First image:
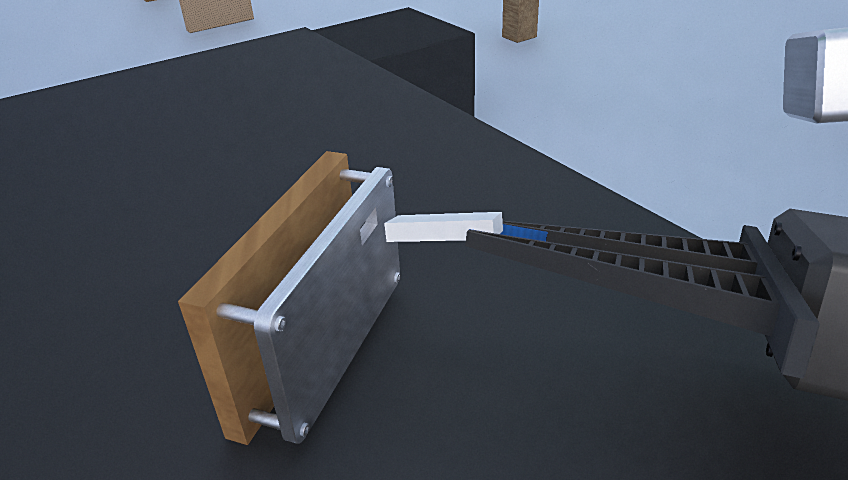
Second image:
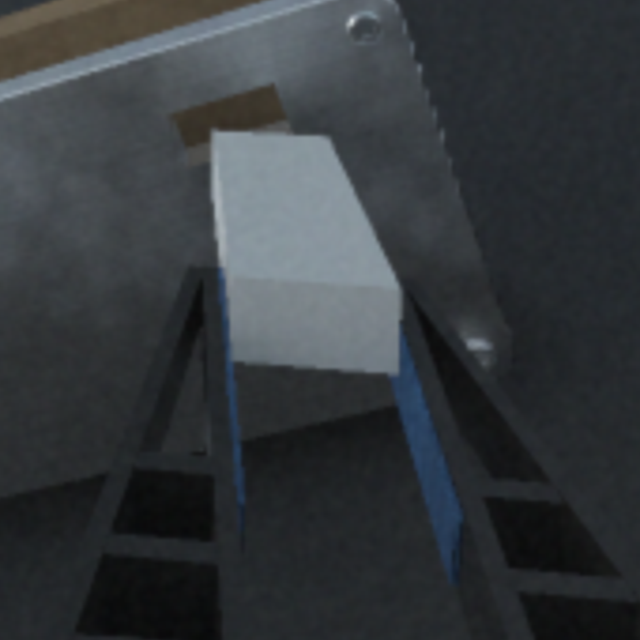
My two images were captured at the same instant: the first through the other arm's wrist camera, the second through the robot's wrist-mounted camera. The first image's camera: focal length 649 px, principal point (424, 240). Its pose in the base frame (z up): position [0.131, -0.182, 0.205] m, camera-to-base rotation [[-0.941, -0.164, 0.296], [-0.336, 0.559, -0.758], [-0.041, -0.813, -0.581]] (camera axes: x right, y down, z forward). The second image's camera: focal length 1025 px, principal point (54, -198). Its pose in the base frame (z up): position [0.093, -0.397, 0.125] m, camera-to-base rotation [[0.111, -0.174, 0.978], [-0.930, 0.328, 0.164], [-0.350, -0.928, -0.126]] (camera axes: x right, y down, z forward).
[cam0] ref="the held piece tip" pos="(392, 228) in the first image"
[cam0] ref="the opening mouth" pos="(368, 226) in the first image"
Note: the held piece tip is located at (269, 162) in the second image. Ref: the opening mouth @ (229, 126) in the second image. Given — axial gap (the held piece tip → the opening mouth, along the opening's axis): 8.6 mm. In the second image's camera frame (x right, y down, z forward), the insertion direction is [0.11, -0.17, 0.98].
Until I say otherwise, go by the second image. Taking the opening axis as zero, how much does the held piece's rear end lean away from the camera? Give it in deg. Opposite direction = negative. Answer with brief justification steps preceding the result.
If it were straight, the held piece would be seen about 30° from end-on
It's seen about 19° from end-on
Its rear end leans 30 - 19 = 11° toward the camera, so its tip points away from the camera
Answer: -11
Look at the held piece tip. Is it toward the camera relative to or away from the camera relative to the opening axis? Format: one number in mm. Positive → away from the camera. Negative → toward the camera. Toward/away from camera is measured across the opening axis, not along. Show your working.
The second image: tip at (269, 162), opening at (229, 126)
The first image: tip at (392, 228), opening at (368, 226)
Let g be the gap along the axis, d the offset away from the second image's camera, and s the offset to the right in the second image
s ≈ 4.8 mm
In the second image it looks 5.1 mm out along the axis: 0.46 g + 0.89 d - 0.03 s = 5.1
In the first image it looks 9.8 mm out along the axis: 0.93 g + 0.17 d + 0.34 s = 9.8
Solving: g = 8.5 mm, d = 1.5 mm
Answer: +1.5
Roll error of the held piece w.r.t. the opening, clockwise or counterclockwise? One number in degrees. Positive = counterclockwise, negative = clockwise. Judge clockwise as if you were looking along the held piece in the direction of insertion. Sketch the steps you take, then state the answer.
Across its tip, its midline runs from (212, 159) to (327, 165)
Matched to the opening, that would run from (215, 179) to (324, 145)
So it's rolled about 20° clockwise
Answer: -20
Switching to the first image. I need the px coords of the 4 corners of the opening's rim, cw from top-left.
(375, 207), (377, 224), (361, 246), (359, 228)
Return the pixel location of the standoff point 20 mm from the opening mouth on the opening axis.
(414, 234)
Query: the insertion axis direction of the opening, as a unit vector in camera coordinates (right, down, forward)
[-0.94, -0.16, 0.30]
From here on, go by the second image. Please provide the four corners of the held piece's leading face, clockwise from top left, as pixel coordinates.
(213, 130), (327, 136), (327, 195), (212, 188)
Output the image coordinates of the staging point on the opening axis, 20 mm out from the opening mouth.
(238, 203)
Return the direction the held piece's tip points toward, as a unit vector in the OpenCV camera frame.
[0.12, 0.02, 0.99]
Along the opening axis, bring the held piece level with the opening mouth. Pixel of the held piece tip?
(264, 131)
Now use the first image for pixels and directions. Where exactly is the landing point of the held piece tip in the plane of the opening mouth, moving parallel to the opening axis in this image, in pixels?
(373, 225)
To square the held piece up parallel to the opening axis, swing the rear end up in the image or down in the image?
down
